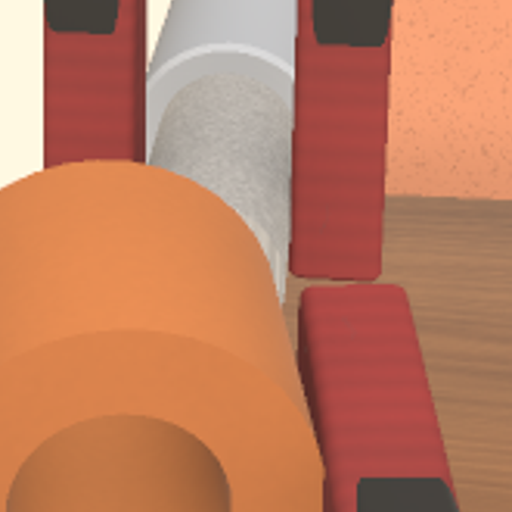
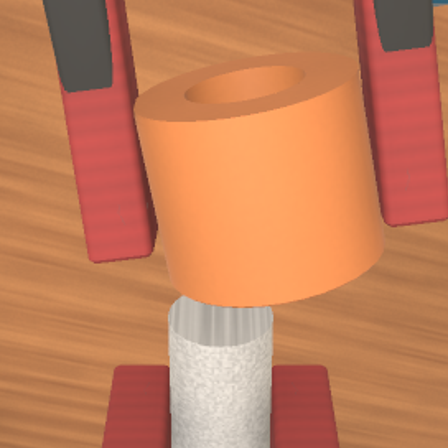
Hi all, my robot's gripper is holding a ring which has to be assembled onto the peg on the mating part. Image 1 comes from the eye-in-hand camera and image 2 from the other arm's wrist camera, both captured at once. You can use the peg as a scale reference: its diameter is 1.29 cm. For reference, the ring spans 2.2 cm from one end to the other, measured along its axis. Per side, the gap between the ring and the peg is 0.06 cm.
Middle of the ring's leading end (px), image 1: (99, 319)
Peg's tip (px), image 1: (200, 281)
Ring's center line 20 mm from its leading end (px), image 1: (117, 495)
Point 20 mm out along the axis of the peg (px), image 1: (177, 403)
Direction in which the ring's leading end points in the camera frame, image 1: [-0.06, -0.34, 0.94]
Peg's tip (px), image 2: (220, 315)
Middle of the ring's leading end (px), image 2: (276, 256)
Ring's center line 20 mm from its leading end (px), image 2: (246, 96)
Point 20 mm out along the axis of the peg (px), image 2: (220, 169)
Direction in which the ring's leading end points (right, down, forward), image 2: [0.18, 0.94, 0.27]
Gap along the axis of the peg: 0.009 m
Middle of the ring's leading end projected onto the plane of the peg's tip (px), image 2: (275, 317)
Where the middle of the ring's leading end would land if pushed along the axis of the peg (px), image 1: (113, 271)
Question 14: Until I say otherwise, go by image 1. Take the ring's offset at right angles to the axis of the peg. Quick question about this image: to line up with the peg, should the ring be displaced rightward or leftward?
It should be displaced rightward.
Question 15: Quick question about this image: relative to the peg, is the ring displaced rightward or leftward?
It's displaced leftward.
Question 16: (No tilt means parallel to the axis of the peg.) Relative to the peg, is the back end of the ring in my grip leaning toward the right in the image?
Yes
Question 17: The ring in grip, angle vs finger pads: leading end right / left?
Left
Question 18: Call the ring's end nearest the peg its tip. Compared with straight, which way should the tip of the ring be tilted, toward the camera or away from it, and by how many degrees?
Away from the camera, 6°
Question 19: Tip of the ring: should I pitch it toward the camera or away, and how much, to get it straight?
Away, 6°
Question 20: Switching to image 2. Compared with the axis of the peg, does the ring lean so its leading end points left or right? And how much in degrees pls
Right, 11 deg
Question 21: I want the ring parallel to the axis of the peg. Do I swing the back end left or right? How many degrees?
Right, 11 deg
